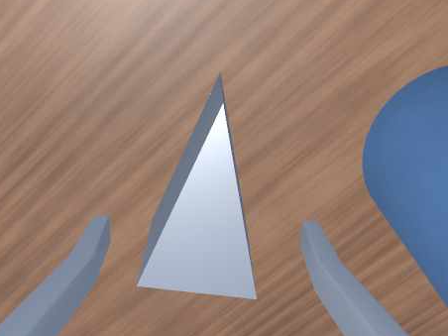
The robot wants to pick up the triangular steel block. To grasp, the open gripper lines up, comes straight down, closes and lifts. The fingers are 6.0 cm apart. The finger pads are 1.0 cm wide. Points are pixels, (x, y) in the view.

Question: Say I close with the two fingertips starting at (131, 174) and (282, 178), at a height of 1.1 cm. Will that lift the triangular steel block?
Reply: Yes.
